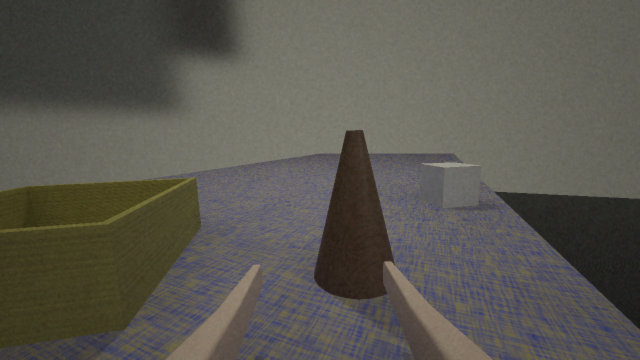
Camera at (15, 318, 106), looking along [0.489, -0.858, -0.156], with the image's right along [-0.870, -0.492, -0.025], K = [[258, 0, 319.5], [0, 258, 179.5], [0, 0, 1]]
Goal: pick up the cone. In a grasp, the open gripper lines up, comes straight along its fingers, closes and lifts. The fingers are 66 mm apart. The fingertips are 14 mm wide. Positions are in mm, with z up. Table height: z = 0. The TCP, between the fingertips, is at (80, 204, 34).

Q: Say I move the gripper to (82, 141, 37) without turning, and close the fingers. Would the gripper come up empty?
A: No
